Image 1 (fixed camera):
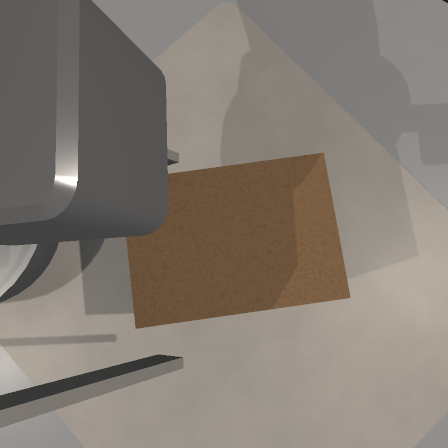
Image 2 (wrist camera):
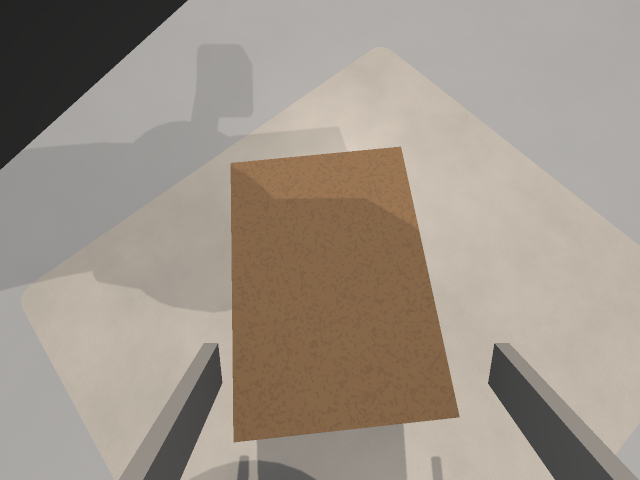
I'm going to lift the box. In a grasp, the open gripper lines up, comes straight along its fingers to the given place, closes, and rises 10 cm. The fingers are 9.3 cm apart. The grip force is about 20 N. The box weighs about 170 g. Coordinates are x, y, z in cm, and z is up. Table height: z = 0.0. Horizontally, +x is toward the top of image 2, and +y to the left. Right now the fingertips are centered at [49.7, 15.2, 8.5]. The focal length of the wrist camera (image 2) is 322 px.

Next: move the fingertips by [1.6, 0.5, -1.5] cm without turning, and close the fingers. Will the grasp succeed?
Yes
